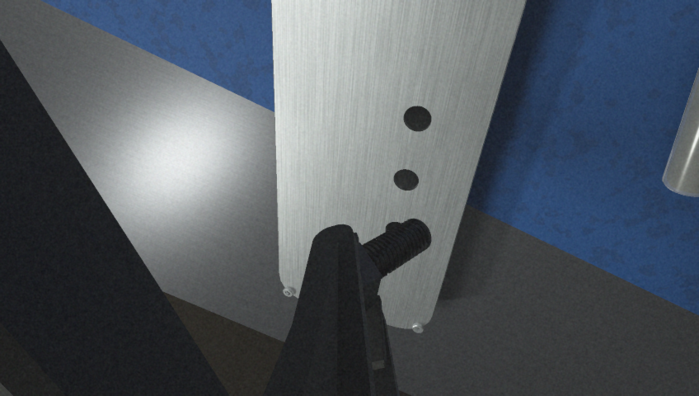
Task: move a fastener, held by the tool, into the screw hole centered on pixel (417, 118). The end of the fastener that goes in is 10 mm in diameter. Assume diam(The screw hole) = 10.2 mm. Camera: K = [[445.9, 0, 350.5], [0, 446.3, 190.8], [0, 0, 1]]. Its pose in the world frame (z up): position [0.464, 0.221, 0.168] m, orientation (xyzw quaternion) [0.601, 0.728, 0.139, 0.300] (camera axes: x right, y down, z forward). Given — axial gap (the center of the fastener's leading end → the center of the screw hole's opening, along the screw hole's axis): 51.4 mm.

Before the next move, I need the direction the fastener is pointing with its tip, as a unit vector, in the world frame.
[0.11, 0.48, -0.87]
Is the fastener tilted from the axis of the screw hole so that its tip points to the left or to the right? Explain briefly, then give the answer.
Tip at (417, 234)
20 mm back along its center line: (370, 262)
If it were straight, that would be at (405, 286)
The difference has a component of 39.7 px to the left
At about 4.06 px/mm, that's 39.7 / 4.06 = 9.8 mm
Its tail end leans asin(9.8 / 20) = 29° that way, so its tip points to the right
Final answer: Right
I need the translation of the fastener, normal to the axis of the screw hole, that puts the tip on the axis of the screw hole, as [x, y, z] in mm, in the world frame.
[-8.8, -9.8, 0.0]
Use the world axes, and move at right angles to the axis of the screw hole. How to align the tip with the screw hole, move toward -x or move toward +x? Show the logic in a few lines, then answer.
Move to the right ≈ -10.2 mm, along [0.05, 1.00, 0.00]
Move away from the viewer ≈ -8.3 mm, along [1.00, -0.05, 0.00]
x: -10.2 × 0.05 + -8.3 × 1.0 = -8.8 mm
Final answer: -x
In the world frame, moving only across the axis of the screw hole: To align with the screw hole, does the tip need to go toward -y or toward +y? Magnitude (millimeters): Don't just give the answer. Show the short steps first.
Move to the right ≈ -10.2 mm, along [0.05, 1.00, 0.00]
Move away from the viewer ≈ -8.3 mm, along [1.00, -0.05, 0.00]
y: -10.2 × 1.0 + -8.3 × -0.05 = -9.8 mm
Final answer: 9.8 mm -y
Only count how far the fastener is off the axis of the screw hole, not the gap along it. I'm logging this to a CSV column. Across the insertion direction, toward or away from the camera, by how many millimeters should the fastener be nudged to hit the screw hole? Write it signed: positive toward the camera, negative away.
8.3
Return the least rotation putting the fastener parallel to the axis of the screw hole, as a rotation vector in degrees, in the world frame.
[-29, 7, 0]
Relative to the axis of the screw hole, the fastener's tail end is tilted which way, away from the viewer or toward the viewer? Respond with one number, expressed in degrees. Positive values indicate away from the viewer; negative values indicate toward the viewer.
-6
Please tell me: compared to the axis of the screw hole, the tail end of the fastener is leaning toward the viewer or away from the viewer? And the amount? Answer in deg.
6° toward
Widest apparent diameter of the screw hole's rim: 28 px
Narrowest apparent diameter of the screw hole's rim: 25 px
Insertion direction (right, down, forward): [0.27, -0.56, 0.78]
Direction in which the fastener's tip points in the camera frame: [0.69, -0.29, 0.67]
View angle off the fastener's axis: 43°
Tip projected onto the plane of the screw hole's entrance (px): (438, 145)
